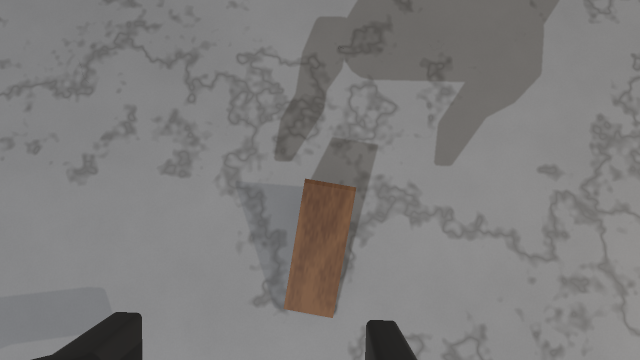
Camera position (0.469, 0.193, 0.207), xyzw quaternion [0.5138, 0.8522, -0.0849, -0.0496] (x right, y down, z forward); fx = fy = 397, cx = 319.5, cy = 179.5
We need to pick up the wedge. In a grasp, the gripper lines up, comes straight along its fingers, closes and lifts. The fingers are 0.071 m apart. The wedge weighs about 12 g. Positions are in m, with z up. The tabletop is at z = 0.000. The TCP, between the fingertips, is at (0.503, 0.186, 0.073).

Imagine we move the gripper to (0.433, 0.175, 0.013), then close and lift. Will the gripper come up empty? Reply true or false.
false

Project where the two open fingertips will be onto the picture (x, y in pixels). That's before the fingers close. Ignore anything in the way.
(252, 173) and (394, 177)

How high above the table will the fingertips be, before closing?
0.013 m

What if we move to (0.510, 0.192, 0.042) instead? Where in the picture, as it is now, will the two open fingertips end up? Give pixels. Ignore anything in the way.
(180, 350) and (361, 356)

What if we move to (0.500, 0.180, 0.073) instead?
(131, 323) and (353, 330)

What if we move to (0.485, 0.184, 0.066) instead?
(172, 285) and (379, 292)

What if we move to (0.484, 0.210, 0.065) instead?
(240, 318) and (450, 325)

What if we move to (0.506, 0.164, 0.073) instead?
(78, 315) and (298, 322)
